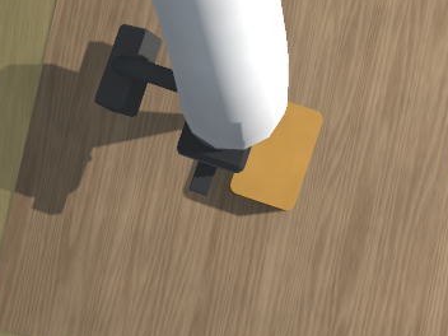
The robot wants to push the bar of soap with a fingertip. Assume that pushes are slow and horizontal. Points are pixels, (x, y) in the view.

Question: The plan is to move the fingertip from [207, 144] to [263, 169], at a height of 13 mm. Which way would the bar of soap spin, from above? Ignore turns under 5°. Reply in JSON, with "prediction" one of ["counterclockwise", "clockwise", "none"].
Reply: {"prediction": "counterclockwise"}
